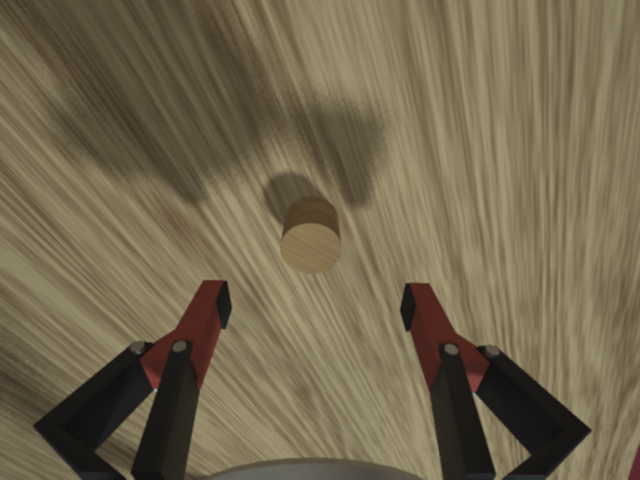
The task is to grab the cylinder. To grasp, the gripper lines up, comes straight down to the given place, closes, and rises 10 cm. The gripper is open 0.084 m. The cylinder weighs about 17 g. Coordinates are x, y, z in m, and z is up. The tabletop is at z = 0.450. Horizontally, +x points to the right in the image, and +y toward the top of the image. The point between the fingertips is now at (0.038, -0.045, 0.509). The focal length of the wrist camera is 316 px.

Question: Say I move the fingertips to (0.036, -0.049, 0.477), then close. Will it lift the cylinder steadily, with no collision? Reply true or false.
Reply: true

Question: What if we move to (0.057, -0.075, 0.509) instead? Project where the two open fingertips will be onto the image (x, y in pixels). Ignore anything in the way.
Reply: (273, 335) and (429, 337)

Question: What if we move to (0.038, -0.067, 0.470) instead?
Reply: (250, 278) and (383, 280)

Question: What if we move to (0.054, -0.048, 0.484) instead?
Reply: (269, 267) and (419, 269)

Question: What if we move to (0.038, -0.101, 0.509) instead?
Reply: (244, 365) and (388, 366)
